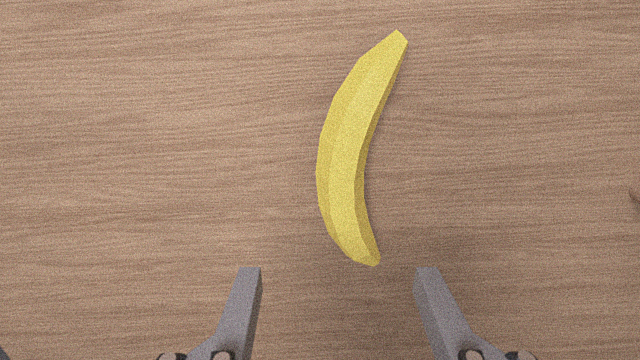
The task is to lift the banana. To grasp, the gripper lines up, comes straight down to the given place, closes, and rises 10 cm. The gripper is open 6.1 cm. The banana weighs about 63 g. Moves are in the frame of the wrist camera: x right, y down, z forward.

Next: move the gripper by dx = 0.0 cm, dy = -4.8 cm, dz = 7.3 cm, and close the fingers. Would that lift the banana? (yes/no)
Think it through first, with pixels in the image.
Open fingertips: (282, 165) and (381, 166)
Their height above the table: 0.7 cm
Way in: clear.
The fingers overlap it by 1.8 cm from their tips.
Width at the pads: 2.9 cm
Once gripped, the pads press on it head-on.
Weight: about 63 g
Center of mass: (351, 172), 0.7 cm horizontally from the middle of where it's gripped
The pads can hold that.
Answer: yes

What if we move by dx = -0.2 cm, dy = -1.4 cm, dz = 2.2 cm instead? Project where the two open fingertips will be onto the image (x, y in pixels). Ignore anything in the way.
(266, 234) and (397, 235)

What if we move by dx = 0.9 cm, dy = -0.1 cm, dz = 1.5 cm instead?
(289, 267) and (426, 267)

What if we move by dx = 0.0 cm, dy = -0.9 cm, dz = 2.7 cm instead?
(271, 245) and (398, 245)

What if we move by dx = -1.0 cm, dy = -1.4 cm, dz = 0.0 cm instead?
(237, 245) and (389, 245)

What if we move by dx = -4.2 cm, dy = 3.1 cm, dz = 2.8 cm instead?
(185, 325) and (311, 325)

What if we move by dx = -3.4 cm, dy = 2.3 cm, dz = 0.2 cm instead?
(178, 335) and (329, 335)

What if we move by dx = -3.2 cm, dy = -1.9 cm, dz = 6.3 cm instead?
(225, 214) and (329, 215)
